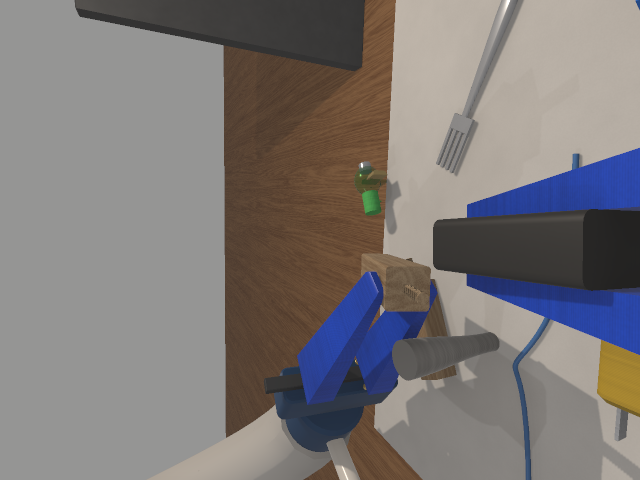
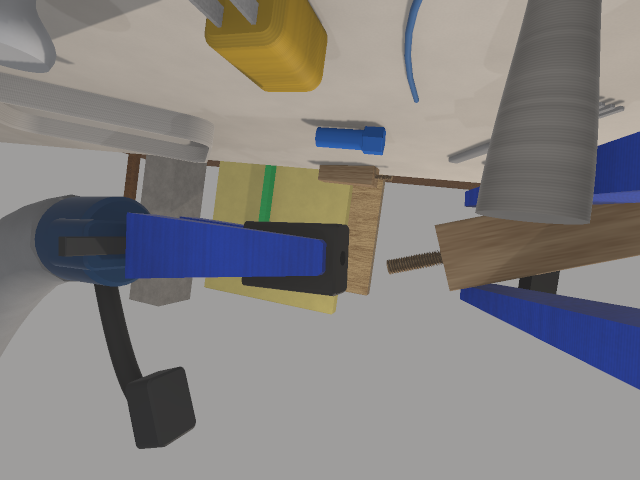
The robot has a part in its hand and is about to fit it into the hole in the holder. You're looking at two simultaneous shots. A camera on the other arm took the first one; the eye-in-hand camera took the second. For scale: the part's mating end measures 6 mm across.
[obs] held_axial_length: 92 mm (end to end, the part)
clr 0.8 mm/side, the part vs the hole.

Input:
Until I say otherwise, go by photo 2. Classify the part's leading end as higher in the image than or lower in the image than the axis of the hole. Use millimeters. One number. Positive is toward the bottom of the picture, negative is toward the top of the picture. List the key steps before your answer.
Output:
Tip at (388, 267), hole at (342, 258)
Gap along the axis ≈ 28.5 mm
Pushed straight in, it lands at (321, 262)
Its miss has a component of 5.4 px toward the bottom of the picture
Scale that way ≈ 2.21 px/mm
Offset = 5.4 / 2.21 = 2.4 mm
So: 2.4
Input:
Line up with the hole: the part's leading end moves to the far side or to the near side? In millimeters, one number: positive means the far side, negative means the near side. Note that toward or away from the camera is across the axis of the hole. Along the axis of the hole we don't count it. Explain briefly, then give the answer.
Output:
Photo 2: tip at (388, 267), hole at (342, 258)
Photo 1: tip at (422, 298), hole at (470, 243)
Let g be the gap along the axis, d the offset away from photo 2's camera, and s the offset downward in photo 2
s ≈ 2.5 mm
In photo 2 it looks 17.7 mm out along the axis: 0.94 g + 0.35 d = 17.7
In photo 1 it looks 25.2 mm across the axis (down is positive): -0.99 d + 0.11 s = 25.2
Solving: g = 28.2 mm, d = -25.2 mm
So: 25.2
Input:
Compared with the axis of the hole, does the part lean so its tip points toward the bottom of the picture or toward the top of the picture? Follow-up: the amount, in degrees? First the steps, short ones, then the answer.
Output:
Tip at (388, 267)
50 mm back along its center line: (532, 239)
If it were straight, that would be at (538, 279)
The difference has a component of 39.5 px toward the top of the picture
At about 2.99 px/mm, that's 39.5 / 2.99 = 13.2 mm
Its rear end leans asin(13.2 / 50) = 15° that way, so its tip points toward the bottom of the picture
So: 15° down
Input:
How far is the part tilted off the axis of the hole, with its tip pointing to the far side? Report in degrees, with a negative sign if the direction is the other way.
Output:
-3
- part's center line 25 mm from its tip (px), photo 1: (405, 287)
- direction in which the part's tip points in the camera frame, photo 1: [0.08, 0.08, -0.99]
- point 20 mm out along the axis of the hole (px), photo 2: (383, 261)
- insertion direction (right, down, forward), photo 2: [-0.91, -0.05, 0.42]
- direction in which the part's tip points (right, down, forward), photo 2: [-0.91, 0.21, 0.34]
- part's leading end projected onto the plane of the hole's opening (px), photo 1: (469, 311)
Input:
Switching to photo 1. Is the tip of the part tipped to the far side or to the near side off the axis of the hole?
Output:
near side
